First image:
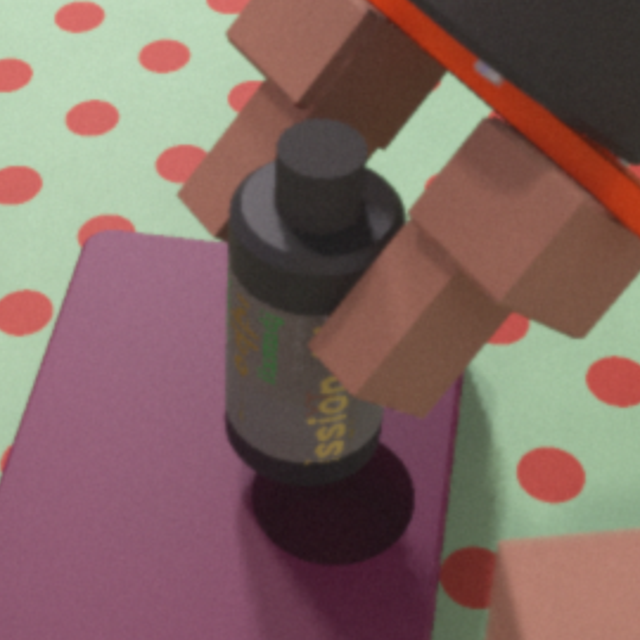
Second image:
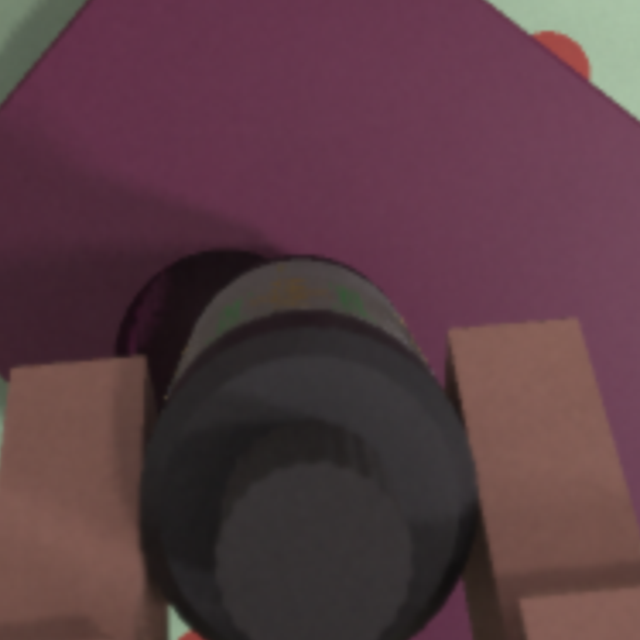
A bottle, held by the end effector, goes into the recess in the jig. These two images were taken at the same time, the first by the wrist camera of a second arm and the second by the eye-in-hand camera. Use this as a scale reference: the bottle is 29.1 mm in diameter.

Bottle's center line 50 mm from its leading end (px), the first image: [315, 236]
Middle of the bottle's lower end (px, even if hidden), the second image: [299, 364]
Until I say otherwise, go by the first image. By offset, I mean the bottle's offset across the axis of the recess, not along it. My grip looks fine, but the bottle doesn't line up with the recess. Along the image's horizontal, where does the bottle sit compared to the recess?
To the left of it.
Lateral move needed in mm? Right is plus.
5.7 mm
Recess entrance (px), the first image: [333, 494]
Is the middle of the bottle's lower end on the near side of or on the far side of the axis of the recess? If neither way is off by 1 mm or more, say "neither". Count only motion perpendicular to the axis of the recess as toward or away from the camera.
Far side
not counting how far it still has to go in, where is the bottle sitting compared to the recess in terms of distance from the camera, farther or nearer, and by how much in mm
farther, 8.7 mm
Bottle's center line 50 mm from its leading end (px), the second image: [308, 480]
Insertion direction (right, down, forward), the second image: [-0.03, 0.12, 0.99]
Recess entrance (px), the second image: [223, 360]
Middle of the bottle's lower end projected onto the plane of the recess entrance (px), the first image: [302, 456]
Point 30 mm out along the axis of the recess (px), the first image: [333, 393]
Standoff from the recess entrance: 8.3 mm
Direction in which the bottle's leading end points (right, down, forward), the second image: [-0.04, 0.05, 1.00]
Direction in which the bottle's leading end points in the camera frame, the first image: [-0.01, 0.75, 0.66]
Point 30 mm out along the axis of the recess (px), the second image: [208, 397]
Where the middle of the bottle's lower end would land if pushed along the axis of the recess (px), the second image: [298, 355]
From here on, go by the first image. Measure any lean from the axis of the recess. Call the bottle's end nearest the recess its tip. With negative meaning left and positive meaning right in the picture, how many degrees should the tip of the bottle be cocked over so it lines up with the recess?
3°
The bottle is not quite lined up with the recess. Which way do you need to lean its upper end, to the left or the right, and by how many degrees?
To the left, 3°
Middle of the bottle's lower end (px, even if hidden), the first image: [302, 429]
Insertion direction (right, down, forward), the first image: [0.04, 0.72, 0.69]
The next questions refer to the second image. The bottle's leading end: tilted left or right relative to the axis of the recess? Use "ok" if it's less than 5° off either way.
ok
